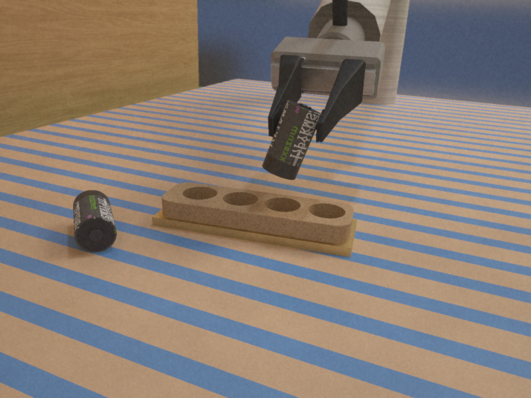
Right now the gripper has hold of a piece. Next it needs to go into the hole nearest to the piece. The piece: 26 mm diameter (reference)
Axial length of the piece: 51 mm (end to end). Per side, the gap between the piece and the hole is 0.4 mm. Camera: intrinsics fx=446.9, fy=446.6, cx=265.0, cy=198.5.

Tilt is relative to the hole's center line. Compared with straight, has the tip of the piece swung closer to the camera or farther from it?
closer
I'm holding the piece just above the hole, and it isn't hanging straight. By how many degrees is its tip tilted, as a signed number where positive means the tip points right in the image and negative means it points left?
-19°
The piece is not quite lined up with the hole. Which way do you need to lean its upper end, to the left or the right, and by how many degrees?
To the left, 19°
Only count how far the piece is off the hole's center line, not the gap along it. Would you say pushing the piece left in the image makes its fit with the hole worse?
Yes
